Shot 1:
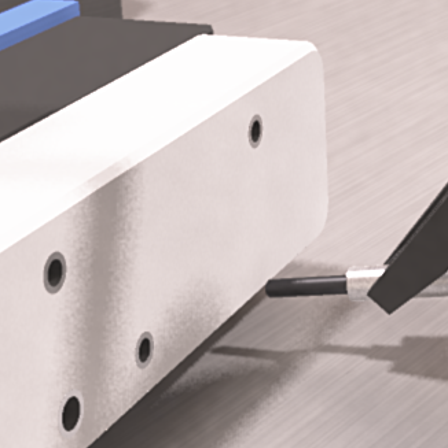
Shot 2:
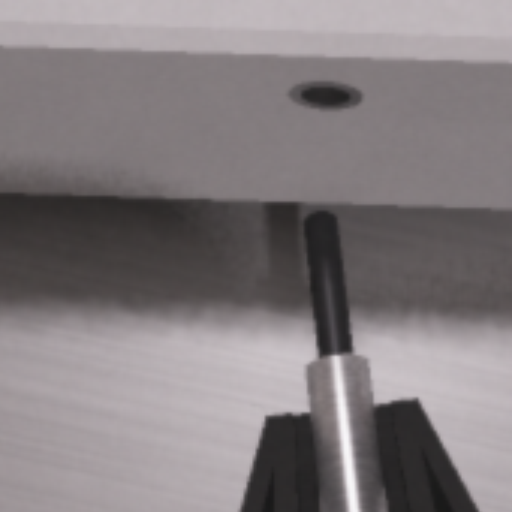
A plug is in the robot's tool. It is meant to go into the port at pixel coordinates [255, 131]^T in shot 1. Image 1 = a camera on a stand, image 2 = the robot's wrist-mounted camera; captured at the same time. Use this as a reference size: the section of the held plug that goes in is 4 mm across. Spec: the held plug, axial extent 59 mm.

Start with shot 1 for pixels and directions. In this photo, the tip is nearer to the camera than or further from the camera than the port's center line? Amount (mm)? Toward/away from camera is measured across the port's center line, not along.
Further, 11.0 mm
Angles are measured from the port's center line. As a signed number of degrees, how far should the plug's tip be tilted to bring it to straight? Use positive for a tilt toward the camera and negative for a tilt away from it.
-5.5°
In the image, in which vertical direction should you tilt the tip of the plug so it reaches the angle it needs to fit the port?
Up
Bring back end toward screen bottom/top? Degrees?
Toward screen bottom, 9.9°
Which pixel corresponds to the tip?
(267, 288)
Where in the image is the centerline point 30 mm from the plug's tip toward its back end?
(408, 281)
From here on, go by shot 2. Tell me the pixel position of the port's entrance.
(325, 95)
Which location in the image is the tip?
(319, 215)
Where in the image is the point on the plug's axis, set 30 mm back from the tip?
(349, 470)
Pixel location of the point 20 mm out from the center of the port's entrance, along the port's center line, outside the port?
(316, 312)
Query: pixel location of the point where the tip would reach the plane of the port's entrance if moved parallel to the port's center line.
(320, 202)
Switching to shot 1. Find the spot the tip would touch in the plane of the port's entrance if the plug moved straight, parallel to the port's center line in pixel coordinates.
(260, 287)
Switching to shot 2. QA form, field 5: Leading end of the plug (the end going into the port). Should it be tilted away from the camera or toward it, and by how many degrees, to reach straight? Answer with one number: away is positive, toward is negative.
-7.7°
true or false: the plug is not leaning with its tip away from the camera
false
